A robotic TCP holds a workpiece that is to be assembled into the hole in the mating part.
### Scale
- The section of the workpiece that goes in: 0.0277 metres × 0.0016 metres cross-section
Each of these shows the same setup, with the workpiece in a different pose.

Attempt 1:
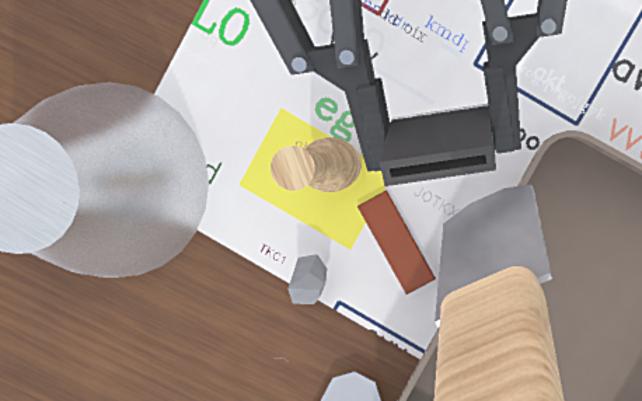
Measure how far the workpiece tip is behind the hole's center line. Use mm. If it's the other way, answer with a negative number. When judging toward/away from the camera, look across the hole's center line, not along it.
6
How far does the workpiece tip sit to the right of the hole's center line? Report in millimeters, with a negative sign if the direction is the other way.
15
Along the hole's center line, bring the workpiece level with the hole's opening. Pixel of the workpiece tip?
x=487, y=187
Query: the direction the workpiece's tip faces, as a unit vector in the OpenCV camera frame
[-0.02, -0.37, 0.93]

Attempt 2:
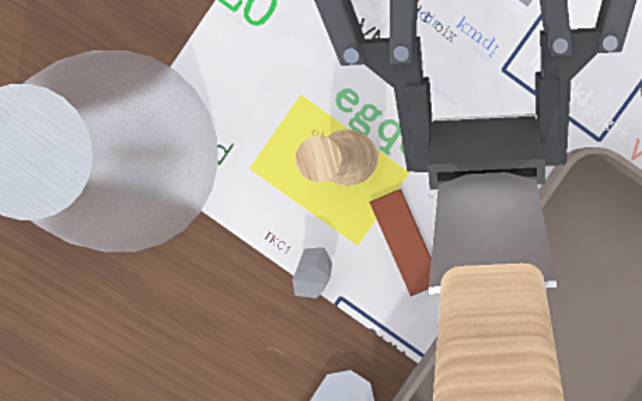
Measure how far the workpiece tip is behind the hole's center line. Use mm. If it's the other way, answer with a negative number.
0
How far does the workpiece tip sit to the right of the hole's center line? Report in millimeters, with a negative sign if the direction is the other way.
0
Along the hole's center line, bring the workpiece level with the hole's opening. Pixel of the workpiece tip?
x=487, y=174
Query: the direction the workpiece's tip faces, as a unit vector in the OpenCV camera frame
[-0.02, -0.42, 0.91]

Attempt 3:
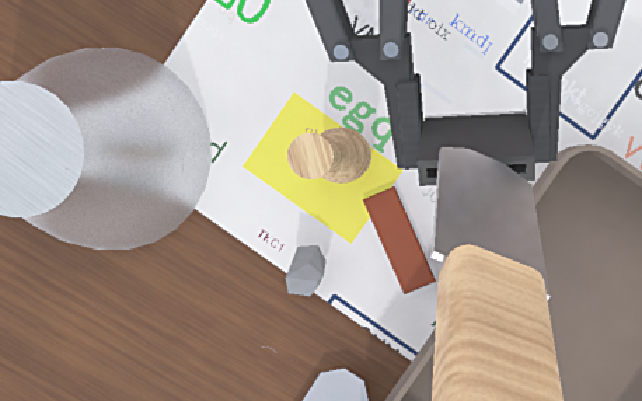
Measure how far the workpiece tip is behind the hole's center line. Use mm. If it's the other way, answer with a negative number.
-4
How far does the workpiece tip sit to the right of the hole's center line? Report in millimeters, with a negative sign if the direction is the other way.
3
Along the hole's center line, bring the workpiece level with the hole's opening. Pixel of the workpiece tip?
x=485, y=156
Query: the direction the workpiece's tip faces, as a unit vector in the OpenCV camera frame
[-0.03, -0.46, 0.89]

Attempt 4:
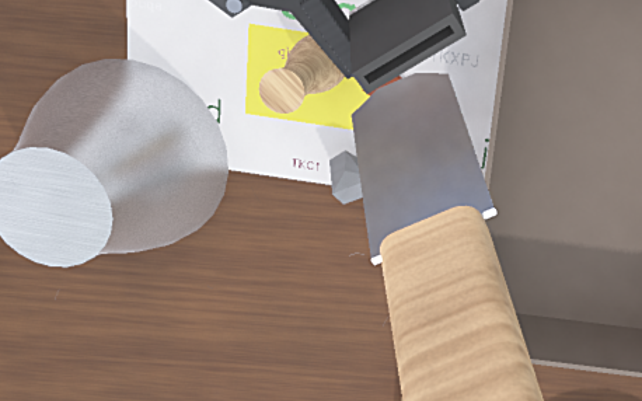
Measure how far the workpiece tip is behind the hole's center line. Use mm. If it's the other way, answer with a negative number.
-1
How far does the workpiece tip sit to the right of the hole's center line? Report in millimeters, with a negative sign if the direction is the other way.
-4
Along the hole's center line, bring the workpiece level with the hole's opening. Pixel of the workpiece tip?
x=393, y=54
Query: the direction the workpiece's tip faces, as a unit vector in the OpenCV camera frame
[-0.20, -0.61, 0.77]

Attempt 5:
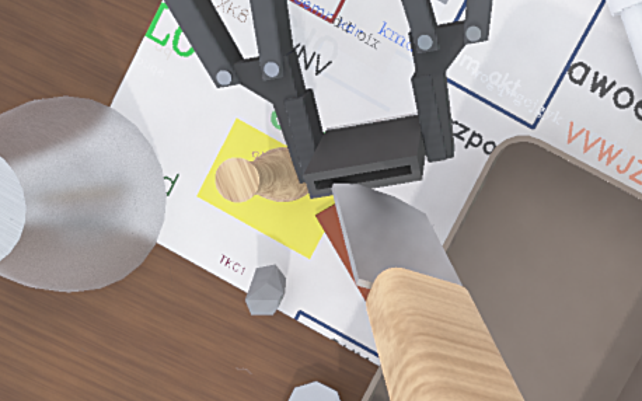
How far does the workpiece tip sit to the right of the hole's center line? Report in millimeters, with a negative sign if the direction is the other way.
5
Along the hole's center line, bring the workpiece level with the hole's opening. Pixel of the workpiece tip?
x=378, y=181
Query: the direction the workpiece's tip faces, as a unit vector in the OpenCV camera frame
[-0.26, -0.38, 0.89]

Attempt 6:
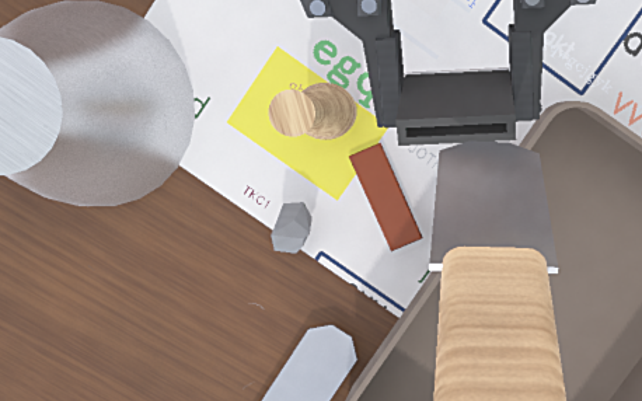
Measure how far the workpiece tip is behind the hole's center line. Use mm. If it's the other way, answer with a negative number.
3
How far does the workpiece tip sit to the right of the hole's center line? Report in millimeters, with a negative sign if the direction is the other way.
9
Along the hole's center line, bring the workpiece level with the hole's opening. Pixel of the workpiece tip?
x=488, y=139
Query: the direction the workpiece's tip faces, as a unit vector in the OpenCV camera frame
[-0.02, -0.49, 0.87]

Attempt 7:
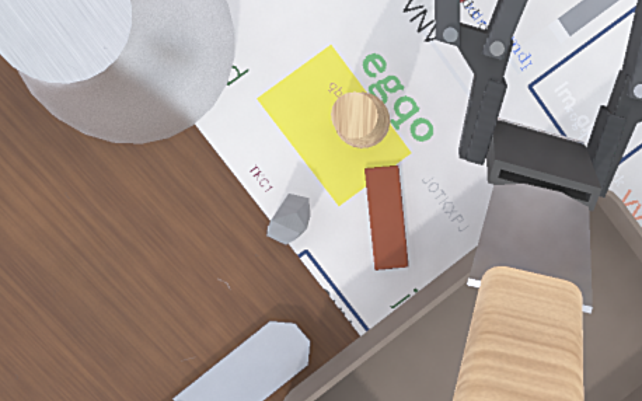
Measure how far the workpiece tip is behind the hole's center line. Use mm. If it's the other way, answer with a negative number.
-3
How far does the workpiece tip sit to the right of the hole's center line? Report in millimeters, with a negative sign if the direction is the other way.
-1
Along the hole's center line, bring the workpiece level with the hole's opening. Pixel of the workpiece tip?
x=539, y=177
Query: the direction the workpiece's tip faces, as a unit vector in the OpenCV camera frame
[0.09, -0.39, 0.92]

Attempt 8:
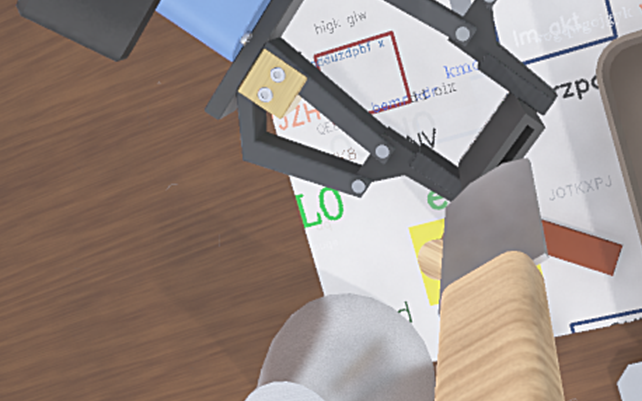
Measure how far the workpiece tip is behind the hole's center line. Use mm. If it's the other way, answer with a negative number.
-5
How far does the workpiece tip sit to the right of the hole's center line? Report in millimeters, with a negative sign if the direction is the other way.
-6
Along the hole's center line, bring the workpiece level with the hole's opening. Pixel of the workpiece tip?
x=482, y=155
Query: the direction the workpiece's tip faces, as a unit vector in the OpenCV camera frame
[-0.02, -0.42, 0.91]
